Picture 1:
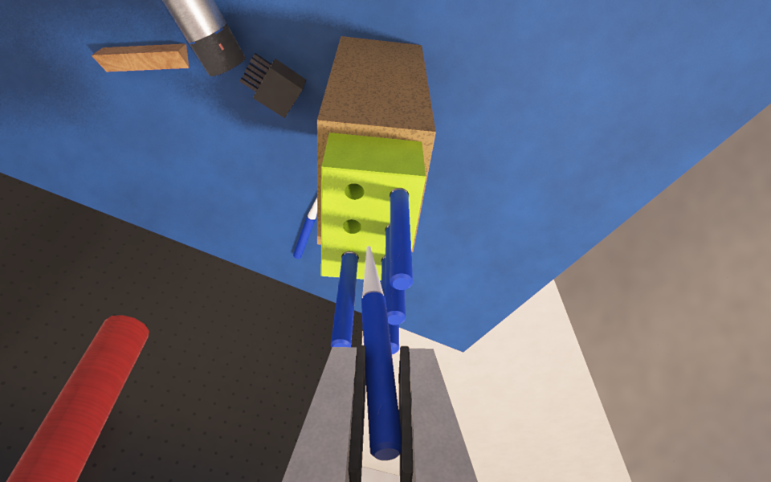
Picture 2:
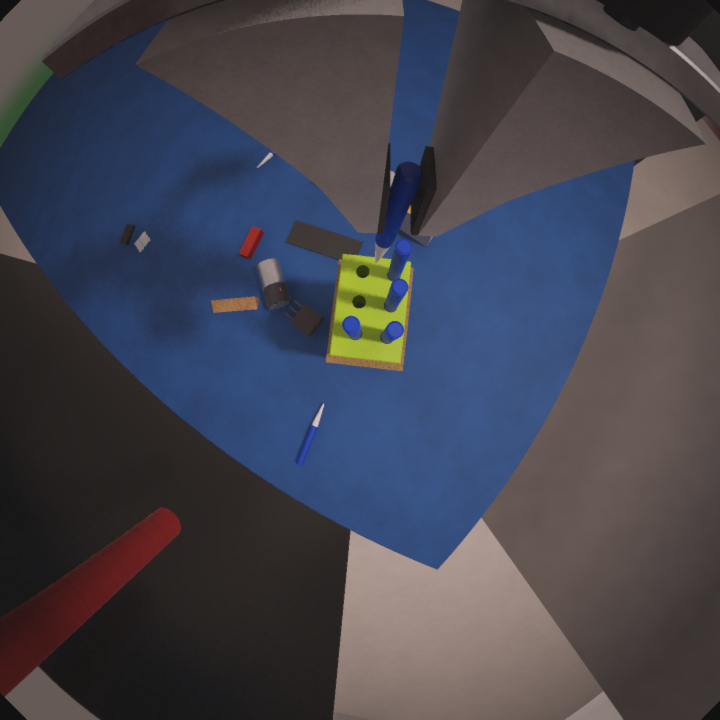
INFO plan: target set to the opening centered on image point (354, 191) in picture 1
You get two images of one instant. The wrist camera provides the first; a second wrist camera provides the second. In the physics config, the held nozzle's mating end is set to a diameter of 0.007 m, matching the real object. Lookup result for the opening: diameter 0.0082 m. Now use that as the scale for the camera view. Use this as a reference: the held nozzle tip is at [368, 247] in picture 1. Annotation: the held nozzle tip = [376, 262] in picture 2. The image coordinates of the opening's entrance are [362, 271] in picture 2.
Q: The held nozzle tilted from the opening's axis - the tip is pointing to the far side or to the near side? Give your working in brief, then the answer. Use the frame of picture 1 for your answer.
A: If it were straight, the held nozzle would be seen about 42° from end-on
It's seen about 39° from end-on
Its rear end leans 42 - 39 = 3° to the near side, so its tip points to the far side
Final answer: Far side
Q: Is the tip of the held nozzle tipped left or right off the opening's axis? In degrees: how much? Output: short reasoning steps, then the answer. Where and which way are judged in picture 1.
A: Tip at [368, 247]
50 mm back along its center line: [378, 360]
If it were straight, that would be at [361, 366]
The difference has a component of 16.0 px right
At about 3.6 px/mm, that's 16.0 / 3.6 = 4.4 mm
Its rear end leans asin(4.4 / 50) = 5° that way, so its tip points left
Final answer: 5° left
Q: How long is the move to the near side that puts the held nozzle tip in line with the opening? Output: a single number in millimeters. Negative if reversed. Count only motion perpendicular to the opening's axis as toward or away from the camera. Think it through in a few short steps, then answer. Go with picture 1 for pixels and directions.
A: Picture 1: tip at [368, 247], opening at [354, 191]
Picture 2: tip at [376, 262], opening at [362, 271]
Let g be the gap along the axis, d the offset away from picture 1's camera, and s the offset to the right in picture 1
s ≈ 7.4 mm
In picture 1 it looks 19.5 mm out along the axis: 0.57 g + 0.82 d - 0.03 s = 19.5
In picture 2 it looks 4.5 mm out along the axis: 0.27 g - 0.95 d - 0.15 s = 4.5
Solving: g = 30.6 mm, d = 2.8 mm
Final answer: 2.8
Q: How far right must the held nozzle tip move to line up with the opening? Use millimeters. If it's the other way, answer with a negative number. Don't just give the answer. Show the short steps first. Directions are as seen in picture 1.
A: Tip at [368, 247], opening at [354, 191]
Gap along the axis ≈ 30.4 mm
Pushed straight in, it lands at [371, 198]
Its miss has a component of 17.8 px right
Scale that way ≈ 2.42 px/mm
Offset = 17.8 / 2.42 = 7.4 mm
Final answer: -7.4
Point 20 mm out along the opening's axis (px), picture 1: [350, 221]
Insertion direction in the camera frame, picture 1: [0.00, -0.66, 0.75]
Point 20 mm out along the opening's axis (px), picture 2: [362, 261]
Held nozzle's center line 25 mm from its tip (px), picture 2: [383, 242]
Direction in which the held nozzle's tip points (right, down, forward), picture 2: [-0.09, 0.05, 0.99]
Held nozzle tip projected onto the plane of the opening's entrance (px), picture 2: [374, 277]
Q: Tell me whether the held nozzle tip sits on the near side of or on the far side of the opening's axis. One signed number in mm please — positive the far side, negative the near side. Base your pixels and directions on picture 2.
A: -3.5
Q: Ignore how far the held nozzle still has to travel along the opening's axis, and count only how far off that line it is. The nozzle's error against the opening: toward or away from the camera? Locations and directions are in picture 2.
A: Toward
